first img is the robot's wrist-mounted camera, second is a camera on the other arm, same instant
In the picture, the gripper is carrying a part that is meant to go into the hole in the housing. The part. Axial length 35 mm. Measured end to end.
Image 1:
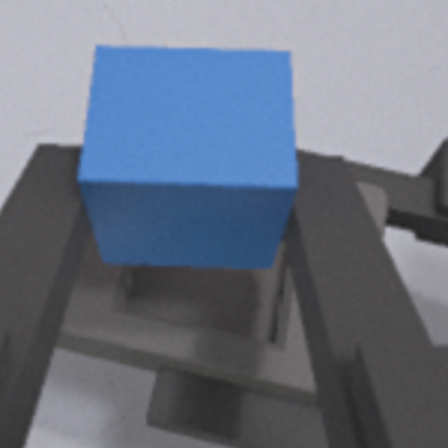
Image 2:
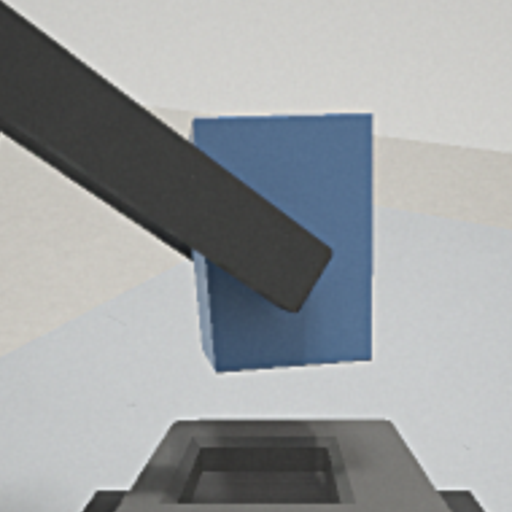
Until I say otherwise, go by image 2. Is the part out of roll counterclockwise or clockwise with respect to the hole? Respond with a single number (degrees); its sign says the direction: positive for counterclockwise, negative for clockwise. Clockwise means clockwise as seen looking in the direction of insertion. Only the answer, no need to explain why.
11
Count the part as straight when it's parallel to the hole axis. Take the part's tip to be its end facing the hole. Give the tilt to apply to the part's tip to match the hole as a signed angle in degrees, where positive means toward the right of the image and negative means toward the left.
-3°
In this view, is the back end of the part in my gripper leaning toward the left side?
Yes
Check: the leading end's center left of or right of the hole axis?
right
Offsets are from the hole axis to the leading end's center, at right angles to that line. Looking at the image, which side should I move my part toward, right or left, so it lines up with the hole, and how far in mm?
Left, 3.2 mm
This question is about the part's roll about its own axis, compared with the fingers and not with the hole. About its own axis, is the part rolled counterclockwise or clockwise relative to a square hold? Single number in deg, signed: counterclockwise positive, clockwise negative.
0
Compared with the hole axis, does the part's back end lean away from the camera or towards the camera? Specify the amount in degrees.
2 deg away
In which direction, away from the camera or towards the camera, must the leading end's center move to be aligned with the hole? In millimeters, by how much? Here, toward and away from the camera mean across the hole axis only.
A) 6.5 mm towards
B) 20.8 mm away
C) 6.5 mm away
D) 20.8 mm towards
A
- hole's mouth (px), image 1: x=210, y=264
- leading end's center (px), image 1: x=189, y=207
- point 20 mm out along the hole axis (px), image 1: x=217, y=225
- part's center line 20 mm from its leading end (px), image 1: x=189, y=159
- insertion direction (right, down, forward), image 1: [-0.03, 0.51, 0.86]
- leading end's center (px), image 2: x=276, y=355
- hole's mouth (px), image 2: x=261, y=464
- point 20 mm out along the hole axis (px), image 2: x=259, y=358
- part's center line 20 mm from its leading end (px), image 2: x=271, y=239
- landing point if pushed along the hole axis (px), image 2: x=277, y=454
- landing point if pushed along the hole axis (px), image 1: x=185, y=246
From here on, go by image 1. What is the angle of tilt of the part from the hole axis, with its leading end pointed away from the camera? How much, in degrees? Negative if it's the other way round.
3
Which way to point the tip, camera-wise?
Toward the camera.
